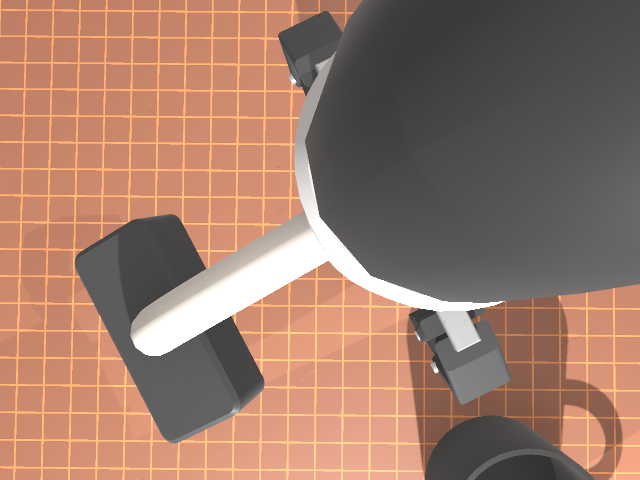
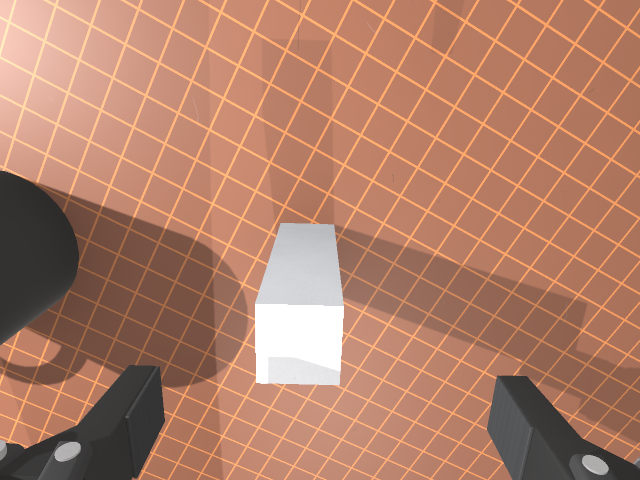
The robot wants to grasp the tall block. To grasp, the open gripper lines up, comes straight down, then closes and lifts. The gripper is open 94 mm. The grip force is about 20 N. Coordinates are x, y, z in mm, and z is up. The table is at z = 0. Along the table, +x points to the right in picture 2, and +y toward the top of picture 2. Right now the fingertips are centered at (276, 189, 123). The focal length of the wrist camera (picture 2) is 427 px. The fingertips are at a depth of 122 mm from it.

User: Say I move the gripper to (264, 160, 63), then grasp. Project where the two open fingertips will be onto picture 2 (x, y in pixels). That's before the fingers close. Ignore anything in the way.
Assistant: (188, 361) and (402, 367)

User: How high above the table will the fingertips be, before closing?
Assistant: 63 mm

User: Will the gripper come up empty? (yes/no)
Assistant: yes

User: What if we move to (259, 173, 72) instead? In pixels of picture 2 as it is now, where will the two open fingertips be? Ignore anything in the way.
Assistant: (168, 347) and (397, 353)

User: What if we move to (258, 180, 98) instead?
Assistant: (136, 370) and (407, 378)

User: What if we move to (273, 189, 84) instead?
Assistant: (189, 325) and (441, 332)

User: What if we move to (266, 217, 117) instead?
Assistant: (123, 295) and (459, 305)

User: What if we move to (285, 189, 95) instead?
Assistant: (214, 341) and (484, 348)

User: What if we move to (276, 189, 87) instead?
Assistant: (197, 329) and (453, 336)

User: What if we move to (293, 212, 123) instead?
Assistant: (213, 321) and (562, 331)
